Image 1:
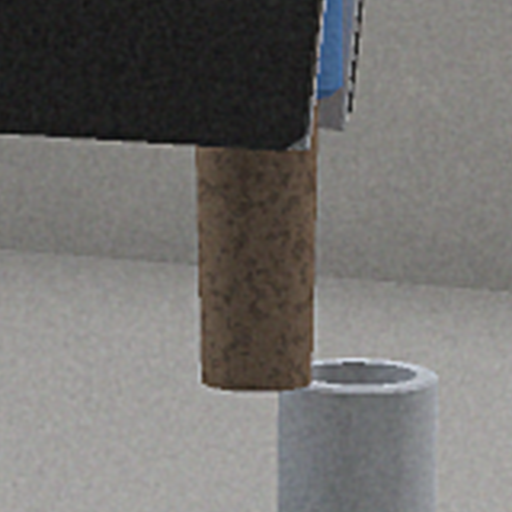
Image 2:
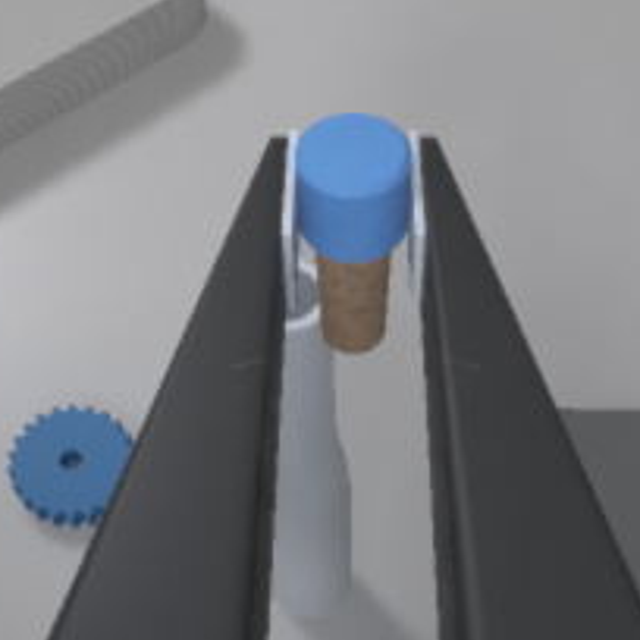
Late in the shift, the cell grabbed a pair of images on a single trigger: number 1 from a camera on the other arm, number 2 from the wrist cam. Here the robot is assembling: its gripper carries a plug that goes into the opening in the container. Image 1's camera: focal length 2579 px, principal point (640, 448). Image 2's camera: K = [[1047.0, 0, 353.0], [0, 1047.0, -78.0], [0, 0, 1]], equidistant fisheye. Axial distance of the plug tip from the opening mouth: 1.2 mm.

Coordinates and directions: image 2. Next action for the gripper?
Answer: Move the plug 11.7 mm left and 8.9 mm farther from the camera. Then push it straight in.
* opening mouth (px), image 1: (358, 373)
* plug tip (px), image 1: (256, 381)
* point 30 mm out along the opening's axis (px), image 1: (362, 89)
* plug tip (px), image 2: (353, 327)
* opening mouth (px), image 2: (284, 293)
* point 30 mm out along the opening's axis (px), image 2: (276, 184)
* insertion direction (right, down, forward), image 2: [0.00, 0.83, 0.56]
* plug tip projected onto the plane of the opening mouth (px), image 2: (353, 331)
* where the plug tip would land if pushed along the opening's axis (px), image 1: (256, 392)
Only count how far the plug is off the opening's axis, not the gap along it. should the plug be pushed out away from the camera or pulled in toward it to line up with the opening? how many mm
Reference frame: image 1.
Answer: pushed out away from the camera, 10.3 mm
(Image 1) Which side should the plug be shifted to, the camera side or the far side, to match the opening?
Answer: The far side, 10.3 mm.
